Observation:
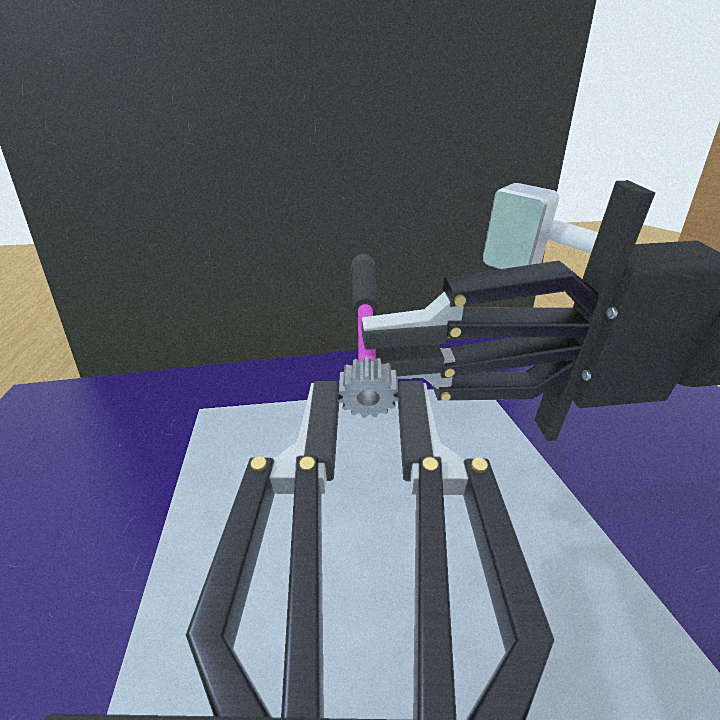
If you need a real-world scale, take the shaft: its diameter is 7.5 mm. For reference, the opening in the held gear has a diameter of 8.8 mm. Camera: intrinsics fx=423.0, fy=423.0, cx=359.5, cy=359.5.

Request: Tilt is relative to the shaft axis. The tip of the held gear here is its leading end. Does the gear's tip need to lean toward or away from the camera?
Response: It needs to lean away from the camera.
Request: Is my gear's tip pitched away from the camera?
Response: No.
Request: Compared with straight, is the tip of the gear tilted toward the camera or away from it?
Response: The tip is tilted 4° toward the camera.
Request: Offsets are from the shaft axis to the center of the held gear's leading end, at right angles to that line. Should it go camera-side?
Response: No.
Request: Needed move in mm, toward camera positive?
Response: -2.5 mm
